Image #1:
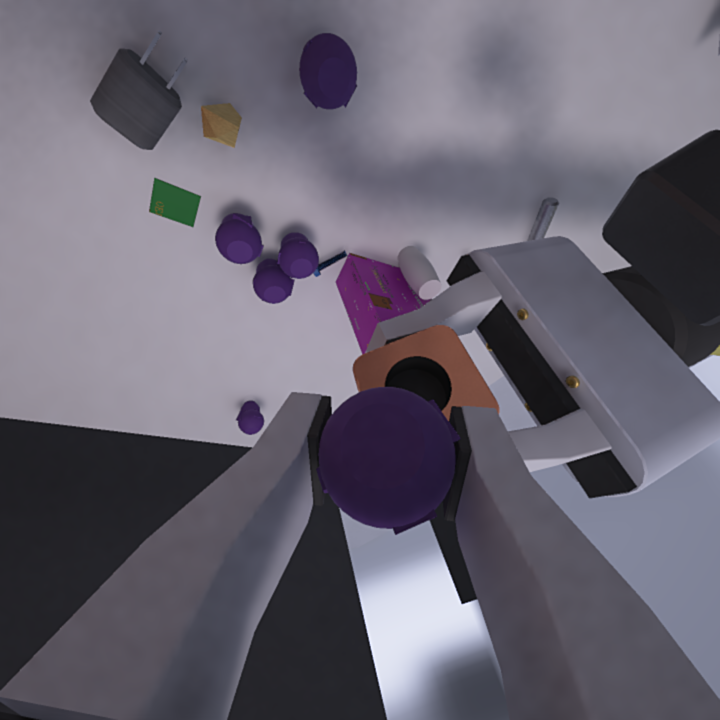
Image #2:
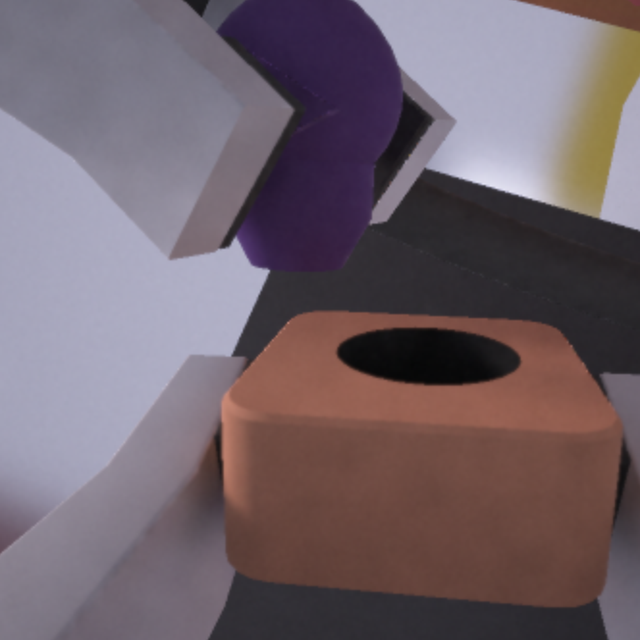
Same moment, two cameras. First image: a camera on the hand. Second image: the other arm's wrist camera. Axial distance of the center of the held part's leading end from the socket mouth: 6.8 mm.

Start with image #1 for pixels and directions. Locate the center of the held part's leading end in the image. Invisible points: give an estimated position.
[390, 465]

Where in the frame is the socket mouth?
[417, 386]

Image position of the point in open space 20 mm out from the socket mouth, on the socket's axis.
[423, 364]

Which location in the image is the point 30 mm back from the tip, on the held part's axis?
[384, 450]

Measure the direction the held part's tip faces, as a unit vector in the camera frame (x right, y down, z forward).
[0.13, 0.40, 0.91]

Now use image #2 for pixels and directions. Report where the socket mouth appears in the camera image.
[427, 352]

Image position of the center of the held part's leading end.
[297, 264]

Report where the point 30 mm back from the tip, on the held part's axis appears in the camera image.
[303, 65]

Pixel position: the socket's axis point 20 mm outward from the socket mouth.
[434, 192]

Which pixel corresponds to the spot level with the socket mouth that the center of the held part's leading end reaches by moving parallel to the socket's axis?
[297, 307]

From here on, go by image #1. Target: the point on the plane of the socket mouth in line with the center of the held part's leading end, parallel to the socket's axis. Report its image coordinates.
[390, 468]

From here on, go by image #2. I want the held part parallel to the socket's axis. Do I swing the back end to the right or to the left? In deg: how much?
left, 2°

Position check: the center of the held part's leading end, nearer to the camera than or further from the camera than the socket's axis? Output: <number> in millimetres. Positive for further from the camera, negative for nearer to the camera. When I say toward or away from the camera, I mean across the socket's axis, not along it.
22.0

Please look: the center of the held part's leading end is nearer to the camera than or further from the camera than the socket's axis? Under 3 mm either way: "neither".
further

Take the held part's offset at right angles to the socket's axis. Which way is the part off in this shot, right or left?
It's off to the left.

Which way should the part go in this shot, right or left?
It should go right.

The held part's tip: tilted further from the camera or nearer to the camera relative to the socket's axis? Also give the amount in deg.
nearer, 2°

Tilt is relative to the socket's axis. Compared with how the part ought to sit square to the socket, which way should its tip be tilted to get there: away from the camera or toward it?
Away from the camera
